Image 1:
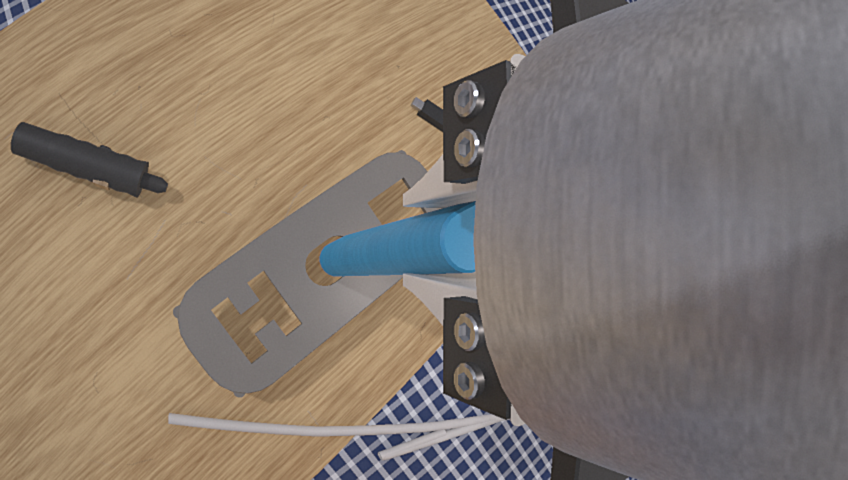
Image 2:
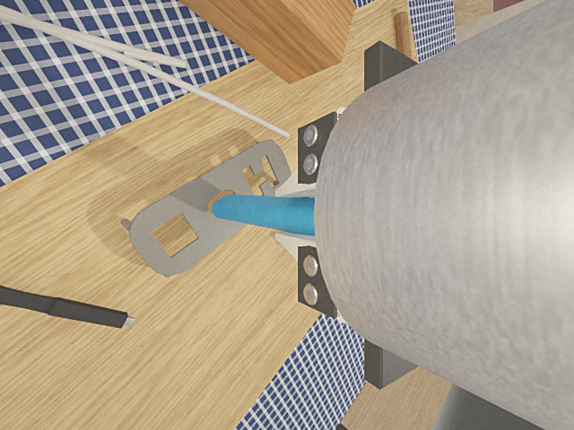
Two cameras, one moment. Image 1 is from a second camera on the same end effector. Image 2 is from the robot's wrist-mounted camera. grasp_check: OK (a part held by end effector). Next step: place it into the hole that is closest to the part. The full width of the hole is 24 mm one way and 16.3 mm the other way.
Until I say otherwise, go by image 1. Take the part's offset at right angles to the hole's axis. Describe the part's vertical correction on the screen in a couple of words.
Move it down
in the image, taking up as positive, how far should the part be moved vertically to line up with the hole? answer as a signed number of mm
-0.9 mm
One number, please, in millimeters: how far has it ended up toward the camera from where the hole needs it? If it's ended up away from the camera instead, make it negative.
-2.7 mm
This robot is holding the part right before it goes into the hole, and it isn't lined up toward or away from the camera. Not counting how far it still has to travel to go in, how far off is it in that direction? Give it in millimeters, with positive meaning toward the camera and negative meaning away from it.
-2.7 mm
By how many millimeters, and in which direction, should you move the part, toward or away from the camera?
2.7 mm toward the camera
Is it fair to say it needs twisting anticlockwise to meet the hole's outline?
Yes
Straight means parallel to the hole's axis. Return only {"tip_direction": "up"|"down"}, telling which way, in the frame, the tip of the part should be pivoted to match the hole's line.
{"tip_direction": "down"}
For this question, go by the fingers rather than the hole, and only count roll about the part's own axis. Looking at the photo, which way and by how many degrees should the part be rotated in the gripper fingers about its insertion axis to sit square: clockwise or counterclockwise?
clockwise, 25°
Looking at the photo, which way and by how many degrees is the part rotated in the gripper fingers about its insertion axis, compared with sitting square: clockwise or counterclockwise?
counterclockwise, 25°
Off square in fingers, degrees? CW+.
-25°
